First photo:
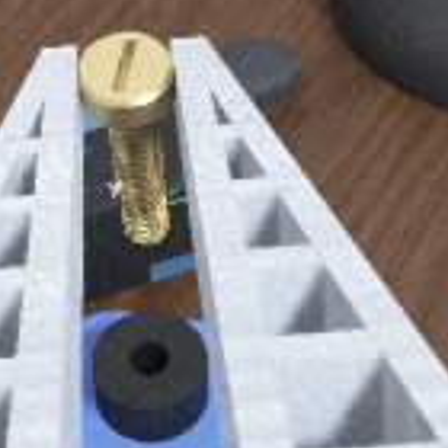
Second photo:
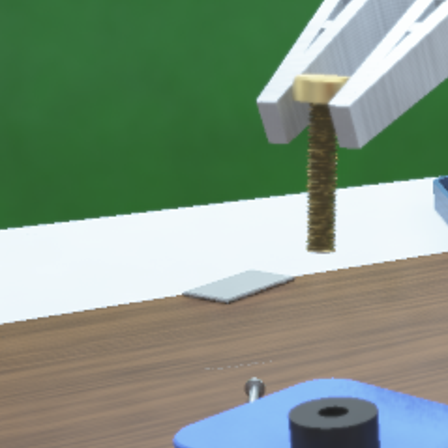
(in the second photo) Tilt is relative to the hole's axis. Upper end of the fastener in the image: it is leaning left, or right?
right
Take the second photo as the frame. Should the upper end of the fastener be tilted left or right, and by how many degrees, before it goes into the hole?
Left, 5 degrees
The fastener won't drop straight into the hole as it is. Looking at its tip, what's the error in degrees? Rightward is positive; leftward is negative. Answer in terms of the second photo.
-5°
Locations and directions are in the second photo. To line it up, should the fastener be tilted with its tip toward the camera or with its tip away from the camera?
Tilt it 4° with its tip away from the camera.
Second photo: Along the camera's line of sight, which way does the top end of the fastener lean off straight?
Away from the camera
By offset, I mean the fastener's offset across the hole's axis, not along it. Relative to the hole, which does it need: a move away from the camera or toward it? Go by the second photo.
toward
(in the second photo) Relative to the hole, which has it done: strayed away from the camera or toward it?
away
